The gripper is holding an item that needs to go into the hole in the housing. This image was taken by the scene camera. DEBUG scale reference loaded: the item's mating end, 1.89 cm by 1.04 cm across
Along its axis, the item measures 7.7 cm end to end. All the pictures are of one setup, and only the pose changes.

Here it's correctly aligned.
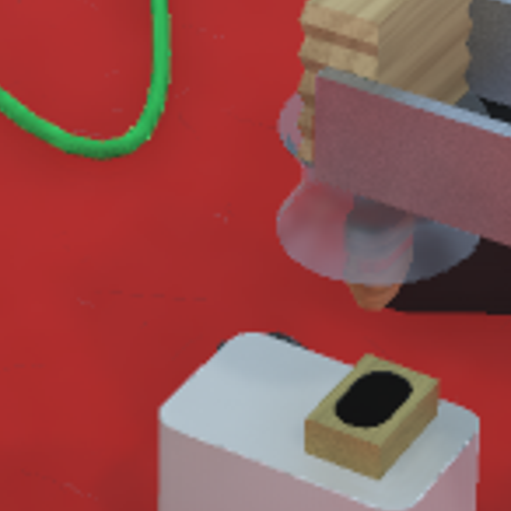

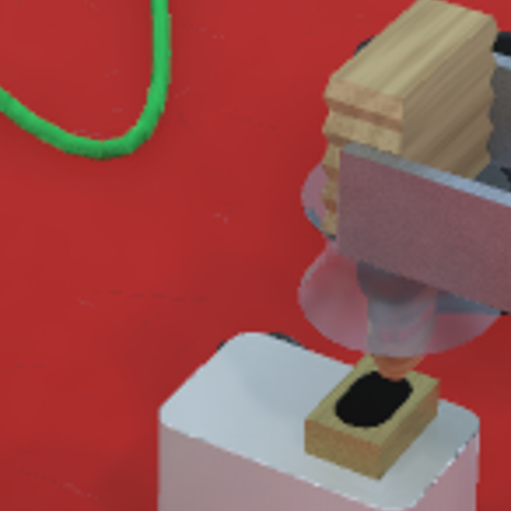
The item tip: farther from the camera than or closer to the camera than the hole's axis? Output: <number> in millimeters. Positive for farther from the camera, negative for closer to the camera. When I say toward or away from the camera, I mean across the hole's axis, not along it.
-3
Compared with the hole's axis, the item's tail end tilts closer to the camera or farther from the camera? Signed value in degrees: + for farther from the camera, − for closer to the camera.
0.0
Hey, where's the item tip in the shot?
[399, 364]
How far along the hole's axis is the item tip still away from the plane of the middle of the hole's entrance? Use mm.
12 mm

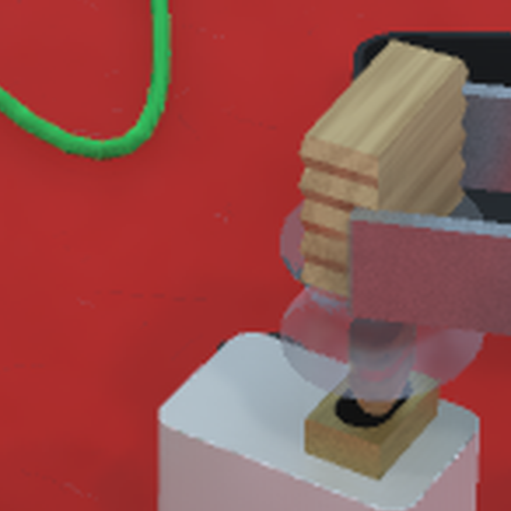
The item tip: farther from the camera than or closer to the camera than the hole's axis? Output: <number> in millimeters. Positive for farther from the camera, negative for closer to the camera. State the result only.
0
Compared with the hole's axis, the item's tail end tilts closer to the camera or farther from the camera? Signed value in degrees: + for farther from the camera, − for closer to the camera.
-3.2
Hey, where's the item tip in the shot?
[381, 398]
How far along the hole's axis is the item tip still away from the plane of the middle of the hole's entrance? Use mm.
0 mm

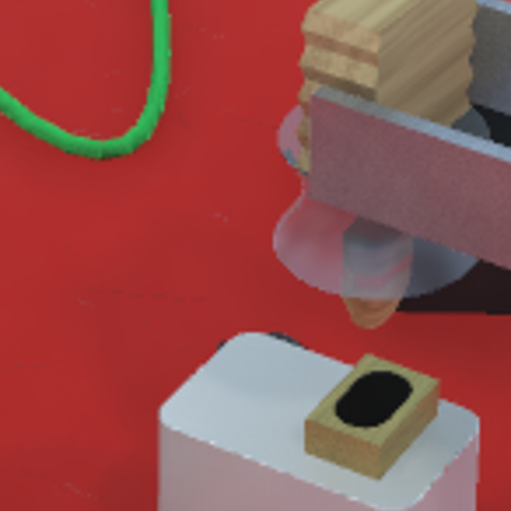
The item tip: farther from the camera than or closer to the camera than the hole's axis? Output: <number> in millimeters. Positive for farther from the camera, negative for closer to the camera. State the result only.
-6
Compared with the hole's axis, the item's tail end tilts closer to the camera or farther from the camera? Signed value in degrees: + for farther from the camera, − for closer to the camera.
1.8
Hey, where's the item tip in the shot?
[374, 314]
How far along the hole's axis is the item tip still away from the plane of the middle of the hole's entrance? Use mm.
26 mm

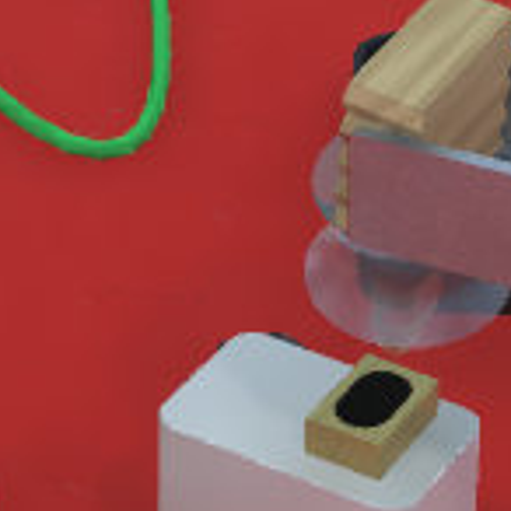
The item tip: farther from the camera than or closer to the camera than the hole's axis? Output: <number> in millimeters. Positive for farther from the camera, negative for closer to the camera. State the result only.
-4
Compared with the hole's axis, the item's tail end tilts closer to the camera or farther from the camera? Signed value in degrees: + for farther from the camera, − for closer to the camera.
-7.5
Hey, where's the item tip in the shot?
[401, 337]
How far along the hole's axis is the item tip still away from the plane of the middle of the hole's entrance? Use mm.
19 mm

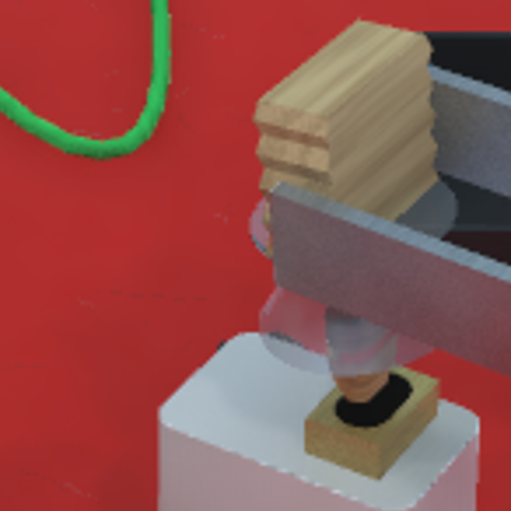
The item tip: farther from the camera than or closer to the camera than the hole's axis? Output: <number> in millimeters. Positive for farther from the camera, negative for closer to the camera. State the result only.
1
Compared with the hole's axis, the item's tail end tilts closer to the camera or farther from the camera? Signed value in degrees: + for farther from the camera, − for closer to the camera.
2.5
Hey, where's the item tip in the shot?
[365, 387]
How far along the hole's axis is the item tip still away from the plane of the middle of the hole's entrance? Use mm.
2 mm

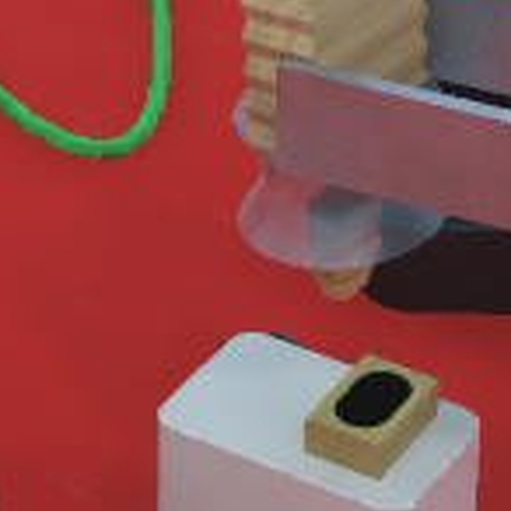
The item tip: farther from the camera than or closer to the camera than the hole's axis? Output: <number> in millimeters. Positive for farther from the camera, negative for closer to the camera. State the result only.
1
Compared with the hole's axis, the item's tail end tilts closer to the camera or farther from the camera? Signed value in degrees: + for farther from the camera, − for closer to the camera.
2.2
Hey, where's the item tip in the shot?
[345, 286]
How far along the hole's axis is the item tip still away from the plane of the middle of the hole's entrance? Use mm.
28 mm

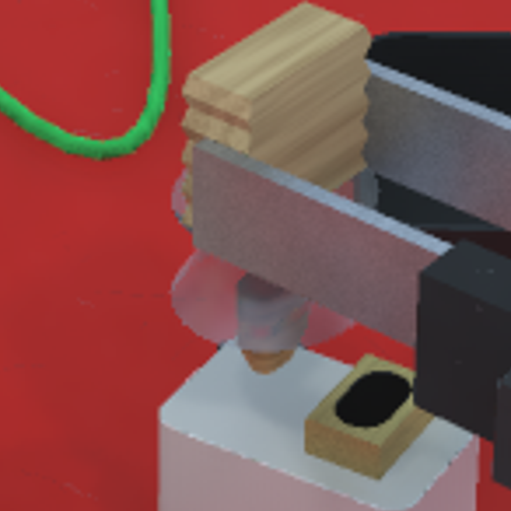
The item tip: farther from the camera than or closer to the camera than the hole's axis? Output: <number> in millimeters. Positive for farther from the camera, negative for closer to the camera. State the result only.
10
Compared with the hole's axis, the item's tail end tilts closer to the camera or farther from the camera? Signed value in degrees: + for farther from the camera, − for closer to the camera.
0.0
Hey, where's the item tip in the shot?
[271, 359]
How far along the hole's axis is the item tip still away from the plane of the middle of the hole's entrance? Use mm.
2 mm
